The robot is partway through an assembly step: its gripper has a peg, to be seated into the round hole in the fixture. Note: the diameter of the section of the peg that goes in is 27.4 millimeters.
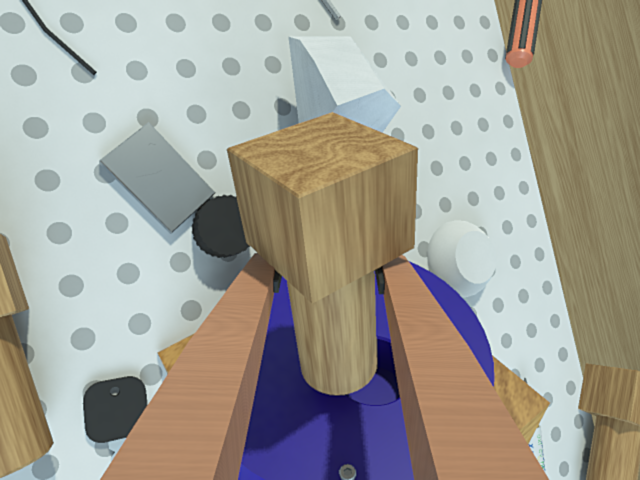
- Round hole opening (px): [372, 368]
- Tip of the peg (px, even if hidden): [338, 365]
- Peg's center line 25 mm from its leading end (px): [334, 315]
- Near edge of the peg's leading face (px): [336, 394]
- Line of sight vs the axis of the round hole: 34 degrees
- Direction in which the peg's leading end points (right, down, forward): [0.08, 0.81, 0.57]
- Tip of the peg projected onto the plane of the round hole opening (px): [338, 376]
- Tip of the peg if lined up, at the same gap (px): [373, 356]
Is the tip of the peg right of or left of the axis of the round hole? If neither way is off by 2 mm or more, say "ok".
Left
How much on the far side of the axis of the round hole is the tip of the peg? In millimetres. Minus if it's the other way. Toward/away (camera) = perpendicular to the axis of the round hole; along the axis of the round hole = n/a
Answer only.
-4.5
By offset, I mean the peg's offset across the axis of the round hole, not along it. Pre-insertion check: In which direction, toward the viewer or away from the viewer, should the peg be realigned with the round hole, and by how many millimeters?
Away from the viewer, 4.5 mm
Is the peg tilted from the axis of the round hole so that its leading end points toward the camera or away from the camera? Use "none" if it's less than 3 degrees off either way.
Toward
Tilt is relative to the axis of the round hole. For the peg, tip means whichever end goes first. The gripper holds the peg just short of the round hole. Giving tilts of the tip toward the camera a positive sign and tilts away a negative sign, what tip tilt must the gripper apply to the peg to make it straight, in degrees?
-5°
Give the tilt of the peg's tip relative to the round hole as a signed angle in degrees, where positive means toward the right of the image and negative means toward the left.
+3°
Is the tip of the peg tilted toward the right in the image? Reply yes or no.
yes
